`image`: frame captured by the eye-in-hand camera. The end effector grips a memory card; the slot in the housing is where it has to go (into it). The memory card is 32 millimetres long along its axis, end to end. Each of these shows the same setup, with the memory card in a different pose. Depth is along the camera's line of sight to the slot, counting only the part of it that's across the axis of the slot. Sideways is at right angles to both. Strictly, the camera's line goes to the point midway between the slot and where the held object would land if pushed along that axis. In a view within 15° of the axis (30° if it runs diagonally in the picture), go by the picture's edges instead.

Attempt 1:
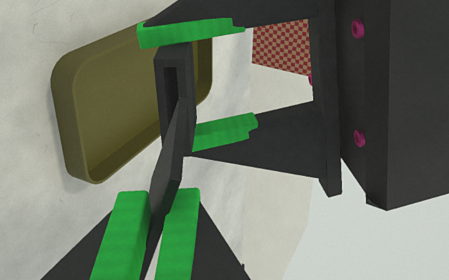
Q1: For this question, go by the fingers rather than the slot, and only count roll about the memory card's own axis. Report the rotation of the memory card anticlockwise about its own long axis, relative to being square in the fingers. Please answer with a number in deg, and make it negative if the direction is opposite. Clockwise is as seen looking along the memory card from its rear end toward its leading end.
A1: -21

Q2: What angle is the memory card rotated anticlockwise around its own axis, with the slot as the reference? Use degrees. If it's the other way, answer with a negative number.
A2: -21

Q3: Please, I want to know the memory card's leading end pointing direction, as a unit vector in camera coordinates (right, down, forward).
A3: [-0.18, -0.39, 0.91]

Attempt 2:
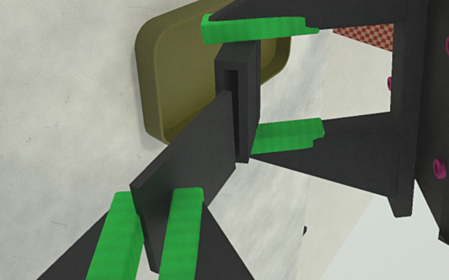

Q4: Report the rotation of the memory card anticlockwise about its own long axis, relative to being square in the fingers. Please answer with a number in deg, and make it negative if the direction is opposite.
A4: 2

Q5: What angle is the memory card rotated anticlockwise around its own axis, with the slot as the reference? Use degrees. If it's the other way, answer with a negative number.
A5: 0

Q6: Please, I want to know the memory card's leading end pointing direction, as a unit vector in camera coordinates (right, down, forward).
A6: [0.39, -0.48, 0.79]

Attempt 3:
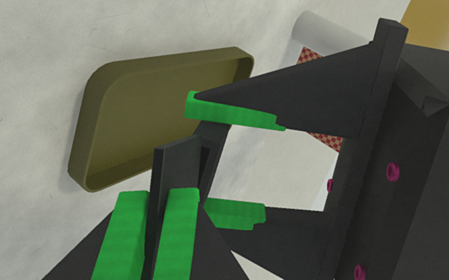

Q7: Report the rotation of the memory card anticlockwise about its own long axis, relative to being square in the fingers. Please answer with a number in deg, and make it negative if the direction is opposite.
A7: -7

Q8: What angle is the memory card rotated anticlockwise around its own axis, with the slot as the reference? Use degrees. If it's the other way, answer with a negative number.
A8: 14

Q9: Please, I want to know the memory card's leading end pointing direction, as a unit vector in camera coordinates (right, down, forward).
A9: [0.01, 0.07, 1.00]

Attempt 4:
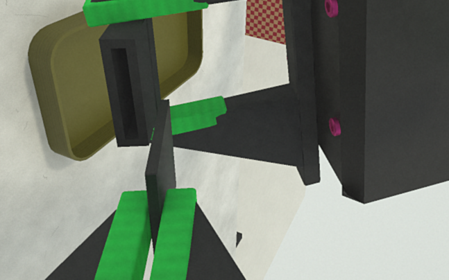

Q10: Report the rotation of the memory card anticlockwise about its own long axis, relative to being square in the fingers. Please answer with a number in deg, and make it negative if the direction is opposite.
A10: 0

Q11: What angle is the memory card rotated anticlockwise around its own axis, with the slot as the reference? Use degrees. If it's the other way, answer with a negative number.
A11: 0

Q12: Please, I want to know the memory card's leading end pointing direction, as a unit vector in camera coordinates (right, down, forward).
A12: [-0.19, -0.34, 0.92]
